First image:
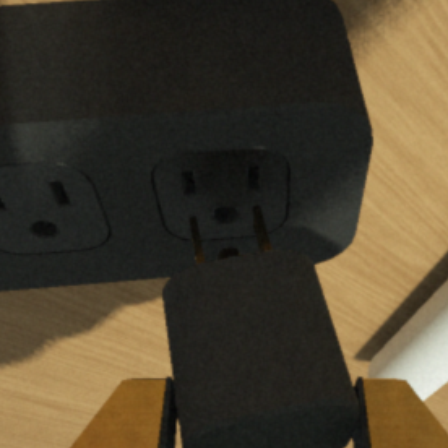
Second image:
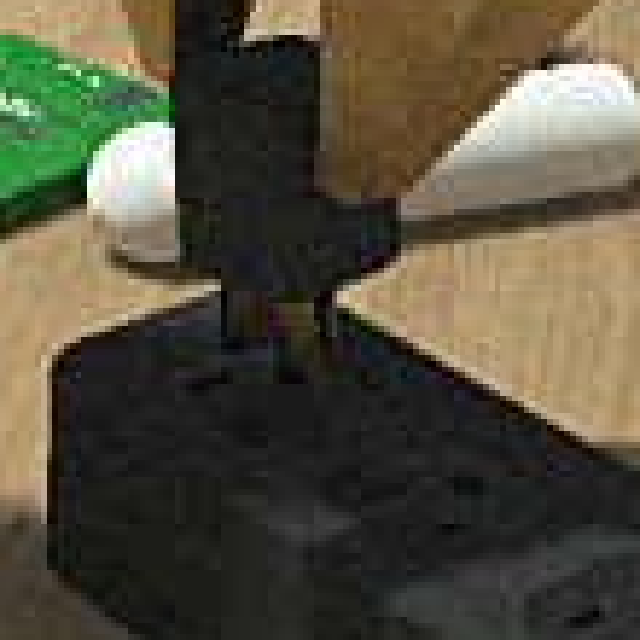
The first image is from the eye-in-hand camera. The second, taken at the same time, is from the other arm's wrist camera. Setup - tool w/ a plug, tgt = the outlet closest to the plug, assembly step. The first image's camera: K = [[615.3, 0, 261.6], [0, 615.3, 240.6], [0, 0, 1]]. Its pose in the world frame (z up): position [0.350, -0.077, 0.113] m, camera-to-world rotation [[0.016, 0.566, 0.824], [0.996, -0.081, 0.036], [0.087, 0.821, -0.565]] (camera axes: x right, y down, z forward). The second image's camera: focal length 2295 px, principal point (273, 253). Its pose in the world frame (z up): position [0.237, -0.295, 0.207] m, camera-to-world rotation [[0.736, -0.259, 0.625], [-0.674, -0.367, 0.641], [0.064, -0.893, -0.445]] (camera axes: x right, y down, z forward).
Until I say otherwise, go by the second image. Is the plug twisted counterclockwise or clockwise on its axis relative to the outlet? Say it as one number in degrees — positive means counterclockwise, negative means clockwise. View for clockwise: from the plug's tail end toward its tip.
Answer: -1
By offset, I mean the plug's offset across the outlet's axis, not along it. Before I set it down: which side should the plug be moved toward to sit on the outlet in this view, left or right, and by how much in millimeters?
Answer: Left, 4.8 millimeters
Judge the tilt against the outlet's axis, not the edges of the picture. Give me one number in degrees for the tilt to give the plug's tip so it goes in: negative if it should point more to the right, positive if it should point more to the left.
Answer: +7°
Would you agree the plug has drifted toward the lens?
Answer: No
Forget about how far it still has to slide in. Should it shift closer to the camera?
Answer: Yes
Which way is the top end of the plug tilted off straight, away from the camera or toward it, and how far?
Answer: Away from the camera, 3 degrees
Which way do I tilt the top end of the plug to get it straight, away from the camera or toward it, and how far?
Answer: Toward the camera, 3 degrees
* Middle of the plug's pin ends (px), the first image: (226, 235)
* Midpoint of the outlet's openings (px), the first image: (223, 198)
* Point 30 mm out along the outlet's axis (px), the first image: (232, 332)
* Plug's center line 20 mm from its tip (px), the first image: (244, 317)
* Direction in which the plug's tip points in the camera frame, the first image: [-0.21, -0.77, 0.60]
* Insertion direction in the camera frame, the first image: [-0.09, -0.82, 0.56]
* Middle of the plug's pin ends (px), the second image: (296, 350)
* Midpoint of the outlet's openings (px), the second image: (261, 389)
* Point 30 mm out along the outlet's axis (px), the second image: (274, 210)
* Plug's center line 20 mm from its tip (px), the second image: (289, 228)
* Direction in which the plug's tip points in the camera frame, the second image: [0.06, 0.92, 0.40]
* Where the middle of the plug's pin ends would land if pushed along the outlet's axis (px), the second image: (294, 376)
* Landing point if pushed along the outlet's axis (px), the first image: (225, 217)
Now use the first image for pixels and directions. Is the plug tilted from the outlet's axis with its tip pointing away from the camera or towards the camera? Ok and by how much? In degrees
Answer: 3° away
